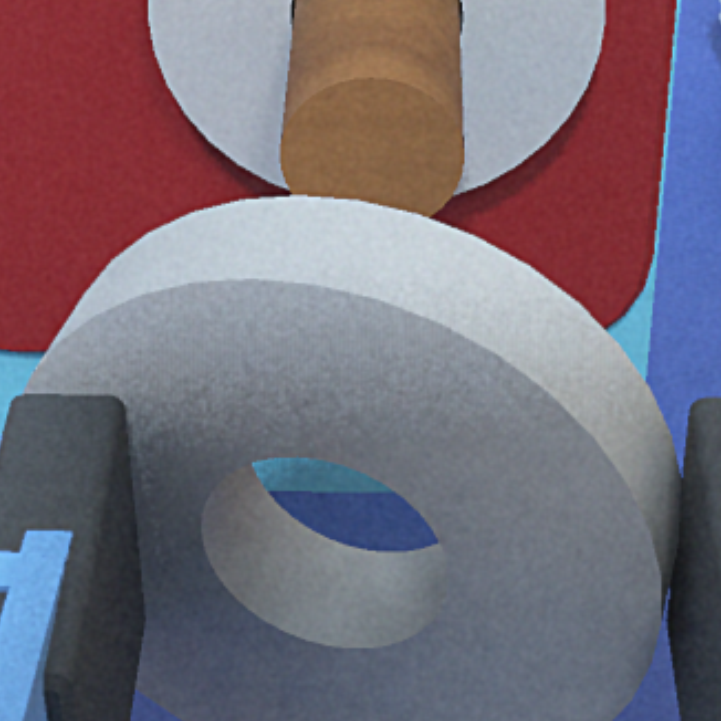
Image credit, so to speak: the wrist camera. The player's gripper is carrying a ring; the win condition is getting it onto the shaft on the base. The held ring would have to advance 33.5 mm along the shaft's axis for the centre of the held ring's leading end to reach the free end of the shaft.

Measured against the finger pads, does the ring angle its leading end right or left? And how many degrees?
15 degrees right
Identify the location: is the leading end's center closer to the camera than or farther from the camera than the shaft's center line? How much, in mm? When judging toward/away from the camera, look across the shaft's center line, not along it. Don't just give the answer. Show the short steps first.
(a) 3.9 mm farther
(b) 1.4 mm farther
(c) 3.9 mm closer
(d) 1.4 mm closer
Leading end at (362, 461), shaft at (372, 157)
Gap along the axis ≈ 33.5 mm
Pushed straight on, it lands at (373, 141)
Its miss has a component of 16.2 px closer to the camera
Scale that way ≈ 11.99 px/mm
Offset = 16.2 / 11.99 = 1.4 mm
Final answer: d
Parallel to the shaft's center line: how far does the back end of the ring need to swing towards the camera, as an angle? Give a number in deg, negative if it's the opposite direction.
1
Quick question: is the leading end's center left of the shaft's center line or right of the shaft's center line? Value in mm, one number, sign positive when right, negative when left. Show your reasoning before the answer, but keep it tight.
Leading end at (362, 461), shaft at (372, 157)
Gap along the axis ≈ 33.5 mm
Pushed straight on, it lands at (373, 141)
Its miss has a component of 0.9 px right
Scale that way ≈ 14.24 px/mm
Offset = 0.9 / 14.24 = 0.1 mm
Final answer: 0.1
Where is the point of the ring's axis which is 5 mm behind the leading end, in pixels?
(337, 522)
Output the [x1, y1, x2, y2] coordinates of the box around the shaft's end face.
[280, 78, 463, 232]
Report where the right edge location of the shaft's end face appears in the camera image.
(464, 160)
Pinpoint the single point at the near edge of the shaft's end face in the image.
(374, 78)
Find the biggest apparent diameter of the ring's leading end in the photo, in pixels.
646
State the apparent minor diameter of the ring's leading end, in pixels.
461
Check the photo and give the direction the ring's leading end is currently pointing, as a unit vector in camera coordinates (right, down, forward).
[0.25, -0.55, 0.80]
